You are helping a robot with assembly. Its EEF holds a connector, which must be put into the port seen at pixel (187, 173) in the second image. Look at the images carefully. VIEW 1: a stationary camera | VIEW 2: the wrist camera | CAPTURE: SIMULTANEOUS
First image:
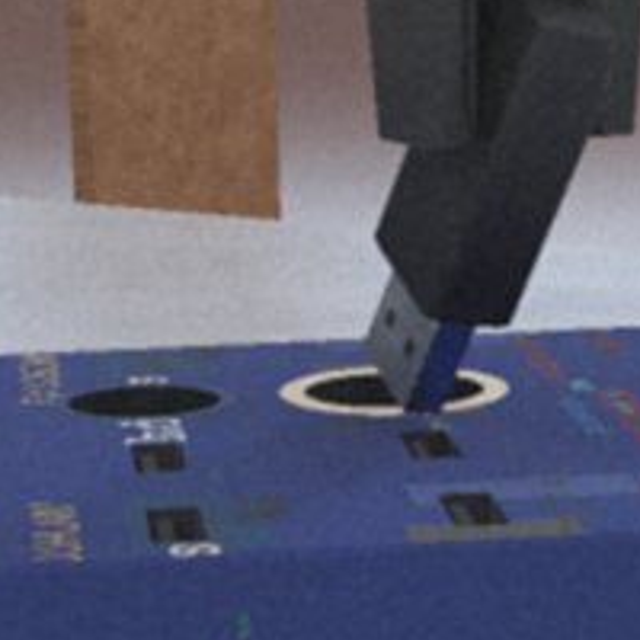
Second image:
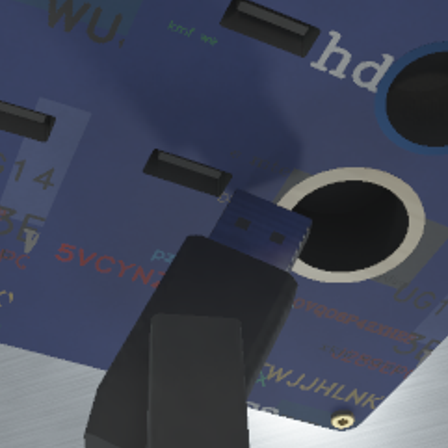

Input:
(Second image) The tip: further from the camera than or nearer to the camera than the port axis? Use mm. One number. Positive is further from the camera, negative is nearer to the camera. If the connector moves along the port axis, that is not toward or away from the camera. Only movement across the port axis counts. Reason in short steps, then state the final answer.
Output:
The second image: tip at (273, 212), port at (187, 173)
The first image: tip at (400, 381), port at (430, 444)
Let g be the gap along the axis, d the offset away from the second image's camera, and s the offset to the right in the second image
s ≈ 12.0 mm
In the second image it looks 5.7 mm out along the axis: 0.64 g + 0.77 d - 0.05 s = 5.7
In the first image it looks 6.5 mm out along the axis: 0.98 g + 0.13 d + 0.18 s = 6.5
Solving: g = 3.8 mm, d = 5.1 mm
Answer: 5.1
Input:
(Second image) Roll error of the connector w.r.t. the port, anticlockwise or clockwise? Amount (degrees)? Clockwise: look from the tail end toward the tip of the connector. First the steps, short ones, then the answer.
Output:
Across its tip, its midline runs from (235, 196) to (311, 228)
Matched to the port, that would run from (238, 189) to (307, 234)
So it's rolled about 18° anticlockwise
Answer: Anticlockwise, 18°
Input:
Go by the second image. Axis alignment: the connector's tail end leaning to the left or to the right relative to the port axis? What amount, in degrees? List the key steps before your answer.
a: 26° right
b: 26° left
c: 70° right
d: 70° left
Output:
Tip at (273, 212)
10 mm back along its center line: (246, 262)
If it were straight, that would be at (278, 260)
The difference has a component of 31.8 px to the left
At about 7.2 px/mm, that's 31.8 / 7.2 = 4.4 mm
Its tail end leans asin(4.4 / 10) = 26° that way, so its tip points to the right
Answer: b
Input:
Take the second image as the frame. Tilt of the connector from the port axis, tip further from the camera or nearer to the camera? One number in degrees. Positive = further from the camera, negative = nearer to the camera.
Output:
-7
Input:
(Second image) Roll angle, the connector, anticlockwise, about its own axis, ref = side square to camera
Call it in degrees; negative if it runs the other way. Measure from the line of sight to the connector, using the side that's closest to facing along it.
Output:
10
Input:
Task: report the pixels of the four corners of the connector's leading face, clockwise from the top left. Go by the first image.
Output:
(360, 346), (398, 350), (441, 416), (402, 413)
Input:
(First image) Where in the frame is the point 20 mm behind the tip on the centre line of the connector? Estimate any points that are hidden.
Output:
(467, 215)
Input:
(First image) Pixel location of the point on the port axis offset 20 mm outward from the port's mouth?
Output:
(427, 243)
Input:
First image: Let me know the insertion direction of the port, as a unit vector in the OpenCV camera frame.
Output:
[0.02, 0.97, 0.25]
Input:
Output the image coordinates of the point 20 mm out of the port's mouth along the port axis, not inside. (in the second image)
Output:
(189, 271)
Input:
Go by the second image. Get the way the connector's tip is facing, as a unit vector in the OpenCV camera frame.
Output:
[0.46, -0.79, 0.41]
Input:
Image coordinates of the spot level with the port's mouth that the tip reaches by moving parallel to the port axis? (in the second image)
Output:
(271, 195)
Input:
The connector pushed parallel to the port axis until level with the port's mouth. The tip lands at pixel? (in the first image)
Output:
(401, 417)
